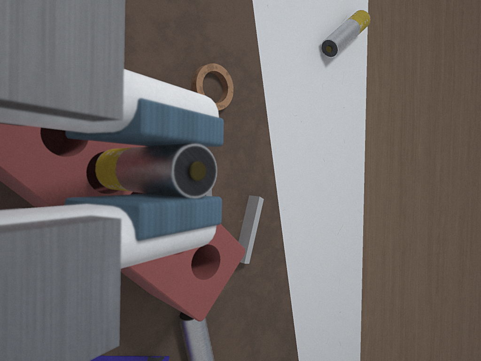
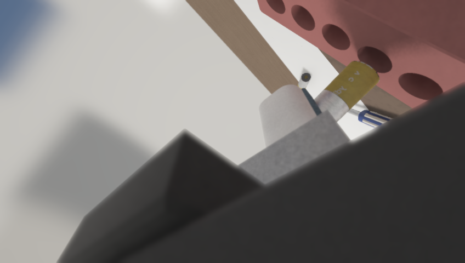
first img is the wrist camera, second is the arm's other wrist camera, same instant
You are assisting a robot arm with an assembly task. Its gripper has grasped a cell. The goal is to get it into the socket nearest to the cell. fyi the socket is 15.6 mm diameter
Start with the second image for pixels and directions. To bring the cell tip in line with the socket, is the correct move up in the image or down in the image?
Up

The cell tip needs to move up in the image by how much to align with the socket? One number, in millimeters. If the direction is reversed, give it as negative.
+0.8

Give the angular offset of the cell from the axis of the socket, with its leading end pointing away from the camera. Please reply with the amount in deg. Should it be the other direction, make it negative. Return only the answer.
-1

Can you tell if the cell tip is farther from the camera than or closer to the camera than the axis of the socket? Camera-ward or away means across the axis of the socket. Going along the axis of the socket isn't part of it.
Farther

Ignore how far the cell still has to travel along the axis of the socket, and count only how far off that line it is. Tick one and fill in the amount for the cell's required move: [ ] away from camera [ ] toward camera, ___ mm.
Toward camera, 1.1 mm
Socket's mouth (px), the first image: x=108, y=172
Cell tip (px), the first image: x=115, y=169
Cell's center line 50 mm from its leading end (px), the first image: x=196, y=171
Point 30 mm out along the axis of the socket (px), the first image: x=145, y=175
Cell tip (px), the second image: x=364, y=71
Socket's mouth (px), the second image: x=373, y=60
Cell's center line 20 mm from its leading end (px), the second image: x=330, y=105
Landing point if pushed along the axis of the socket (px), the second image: x=374, y=62
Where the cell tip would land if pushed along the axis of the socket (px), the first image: x=109, y=168

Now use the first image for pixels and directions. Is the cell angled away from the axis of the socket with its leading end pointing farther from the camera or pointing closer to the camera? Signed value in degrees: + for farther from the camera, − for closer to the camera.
-1

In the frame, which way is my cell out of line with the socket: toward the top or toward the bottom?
top

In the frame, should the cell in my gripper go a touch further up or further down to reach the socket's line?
down
